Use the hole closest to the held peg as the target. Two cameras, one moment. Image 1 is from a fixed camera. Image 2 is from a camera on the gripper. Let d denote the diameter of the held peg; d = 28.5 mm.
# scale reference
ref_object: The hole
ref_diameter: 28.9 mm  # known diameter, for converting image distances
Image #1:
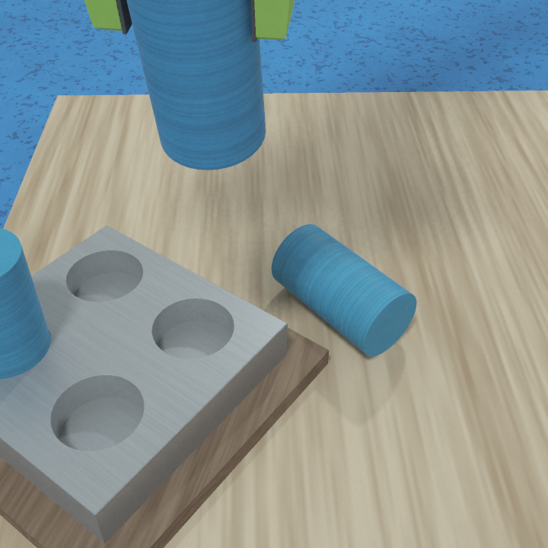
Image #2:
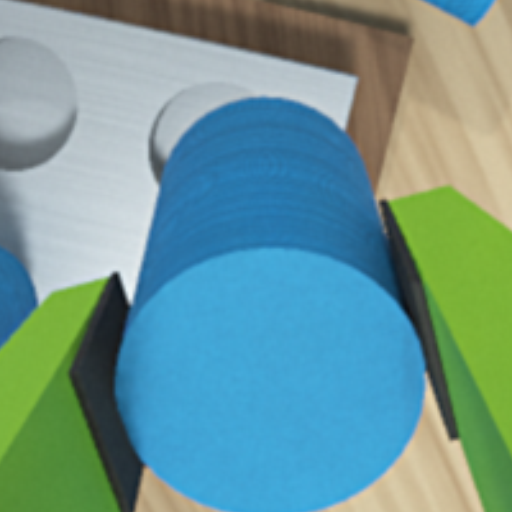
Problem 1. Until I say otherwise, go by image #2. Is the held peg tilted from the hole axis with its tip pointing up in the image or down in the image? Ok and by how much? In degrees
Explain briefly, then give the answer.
Tip at [264, 198]
50 mm back along its center line: [270, 378]
If it were straight, that would be at [252, 277]
The difference has a component of 103.5 px down in the image
At about 10.5 px/mm, that's 103.5 / 10.5 = 9.9 mm
Its rear end leans asin(9.9 / 50) = 11° that way, so its tip points up in the image
=> Up, 11 degrees
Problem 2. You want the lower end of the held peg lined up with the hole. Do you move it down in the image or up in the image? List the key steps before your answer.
Tip at [264, 198], hole at [216, 150]
Gap along the axis ≈ 80.6 mm
Pushed straight in, it lands at [273, 143]
Its miss has a component of 7.4 px up in the image
Scale that way ≈ 4.76 px/mm
Offset = 7.4 / 4.76 = 1.6 mm
=> Down
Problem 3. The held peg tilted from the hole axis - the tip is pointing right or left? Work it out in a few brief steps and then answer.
Tip at [264, 198]
50 mm back along its center line: [270, 378]
If it were straight, that would be at [252, 277]
The difference has a component of 17.7 px right
At about 10.88 px/mm, that's 17.7 / 10.88 = 1.6 mm
Its rear end leans asin(1.6 / 50) = 2° that way, so its tip points left
=> Left
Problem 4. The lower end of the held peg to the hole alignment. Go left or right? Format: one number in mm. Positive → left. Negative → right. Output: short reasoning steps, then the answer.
Tip at [264, 198], hole at [216, 150]
Gap along the axis ≈ 80.6 mm
Pushed straight in, it lands at [273, 143]
Its miss has a component of 57.2 px right
Scale that way ≈ 4.79 px/mm
Offset = 57.2 / 4.79 = 11.9 mm
=> 11.9
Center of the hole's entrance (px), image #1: [193, 327]
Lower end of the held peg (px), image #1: [212, 132]
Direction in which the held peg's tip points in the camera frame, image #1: [0.04, 0.59, 0.81]
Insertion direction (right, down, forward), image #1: [0.00, 0.73, 0.68]
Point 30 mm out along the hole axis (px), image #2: [205, 166]
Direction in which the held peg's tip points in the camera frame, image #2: [-0.01, -0.38, 0.92]
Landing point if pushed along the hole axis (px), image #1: [225, 334]
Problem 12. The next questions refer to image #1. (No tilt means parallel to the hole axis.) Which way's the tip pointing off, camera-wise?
Away from the camera.
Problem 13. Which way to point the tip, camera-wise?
Toward the camera.
